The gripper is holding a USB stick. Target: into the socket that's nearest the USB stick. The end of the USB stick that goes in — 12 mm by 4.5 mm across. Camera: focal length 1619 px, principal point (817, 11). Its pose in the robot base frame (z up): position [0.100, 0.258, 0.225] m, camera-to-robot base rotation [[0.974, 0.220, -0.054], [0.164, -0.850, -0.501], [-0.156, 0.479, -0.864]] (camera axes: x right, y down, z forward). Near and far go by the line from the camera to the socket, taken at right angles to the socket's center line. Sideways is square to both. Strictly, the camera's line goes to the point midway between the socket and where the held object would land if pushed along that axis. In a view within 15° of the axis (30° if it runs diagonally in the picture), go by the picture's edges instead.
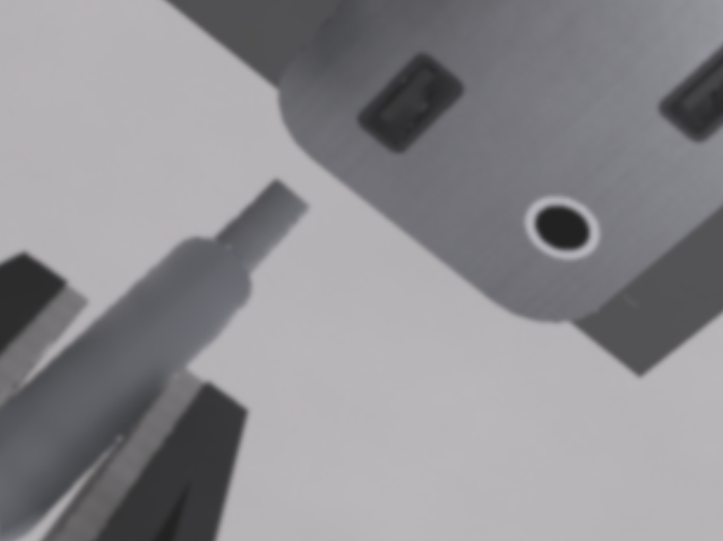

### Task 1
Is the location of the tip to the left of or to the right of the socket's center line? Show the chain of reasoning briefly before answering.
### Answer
Tip at (265, 224), socket at (410, 104)
Gap along the axis ≈ 25.4 mm
Pushed straight in, it lands at (365, 93)
Its miss has a component of 42.7 px to the left
Scale that way ≈ 8.89 px/mm
Offset = 42.7 / 8.89 = 4.8 mm
=> Left
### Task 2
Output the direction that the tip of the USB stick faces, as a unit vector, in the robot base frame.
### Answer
[0.08, -0.07, -0.99]
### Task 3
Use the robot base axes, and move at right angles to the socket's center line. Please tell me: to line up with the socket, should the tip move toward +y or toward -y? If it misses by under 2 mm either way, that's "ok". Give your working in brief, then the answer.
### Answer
Move to the right ≈ 4.8 mm, along [0.89, -0.45, 0.00]
Move away from the viewer ≈ -2.3 mm, along [-0.45, -0.89, 0.00]
y: 4.8 × -0.45 + -2.3 × -0.89 = -0.1 mm
=> ok
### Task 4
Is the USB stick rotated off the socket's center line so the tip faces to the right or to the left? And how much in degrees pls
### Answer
6° right
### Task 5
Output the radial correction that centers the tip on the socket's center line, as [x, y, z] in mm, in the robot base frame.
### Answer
[5.3, -0.1, 0.0]
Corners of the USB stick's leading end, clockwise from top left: (277, 175), (312, 205), (253, 272), (219, 243)
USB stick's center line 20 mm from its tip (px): (148, 339)
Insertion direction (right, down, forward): [0.16, -0.48, 0.86]
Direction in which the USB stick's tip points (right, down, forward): [0.22, -0.40, 0.89]
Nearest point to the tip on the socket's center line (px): (316, 237)
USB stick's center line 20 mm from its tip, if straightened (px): (165, 356)
